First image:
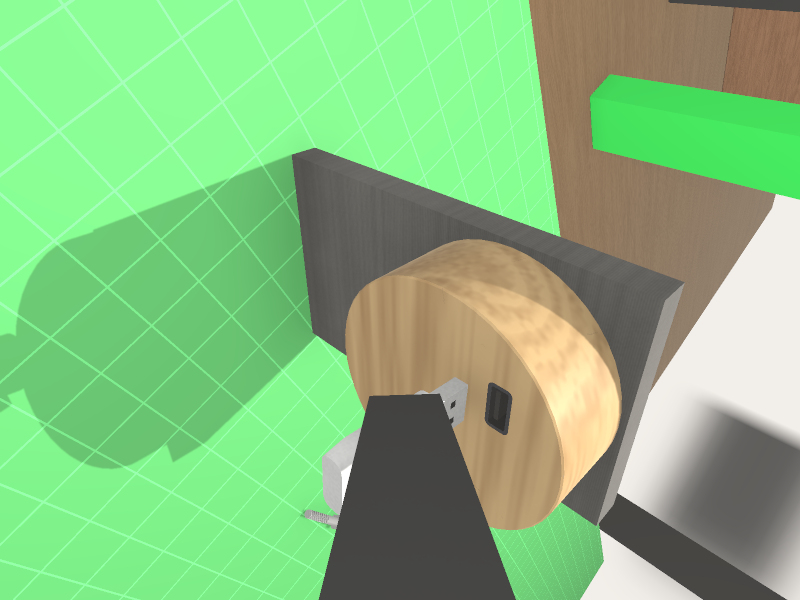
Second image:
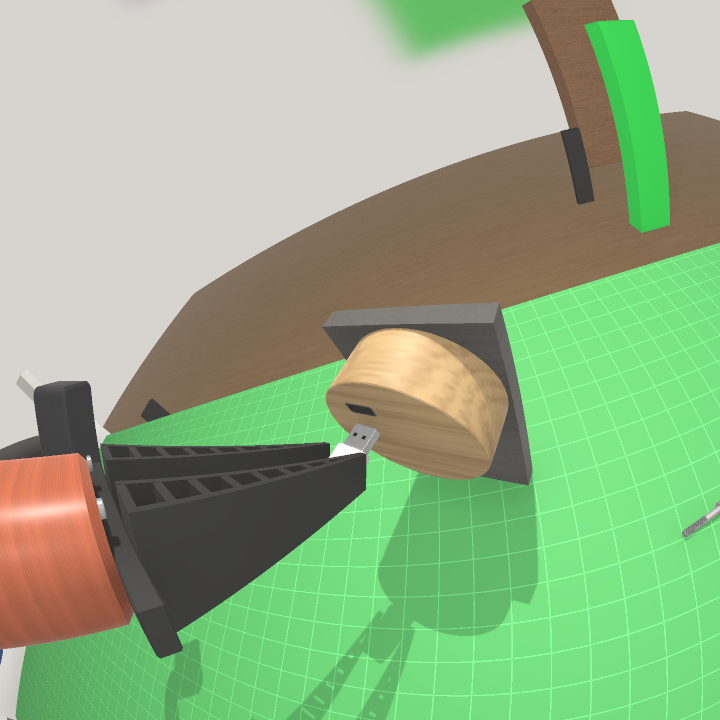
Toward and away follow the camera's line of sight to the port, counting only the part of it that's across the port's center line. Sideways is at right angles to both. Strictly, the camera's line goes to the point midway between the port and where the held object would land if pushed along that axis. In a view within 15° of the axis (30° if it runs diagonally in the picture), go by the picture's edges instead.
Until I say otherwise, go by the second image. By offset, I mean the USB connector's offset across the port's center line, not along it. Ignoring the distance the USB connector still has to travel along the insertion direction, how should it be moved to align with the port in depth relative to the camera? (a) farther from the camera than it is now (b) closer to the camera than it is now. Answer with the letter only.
b

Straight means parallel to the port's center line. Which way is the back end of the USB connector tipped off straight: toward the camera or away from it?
The back end is tipped away from the camera.

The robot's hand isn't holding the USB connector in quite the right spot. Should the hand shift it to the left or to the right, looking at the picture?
It should shift it to the left.

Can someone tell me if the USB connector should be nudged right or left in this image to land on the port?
It should be nudged left.

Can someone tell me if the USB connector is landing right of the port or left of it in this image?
It's landing right of it.

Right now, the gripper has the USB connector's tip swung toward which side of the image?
Right

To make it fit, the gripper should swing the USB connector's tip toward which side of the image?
Left

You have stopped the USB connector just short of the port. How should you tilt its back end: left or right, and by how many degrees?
Right, 4°
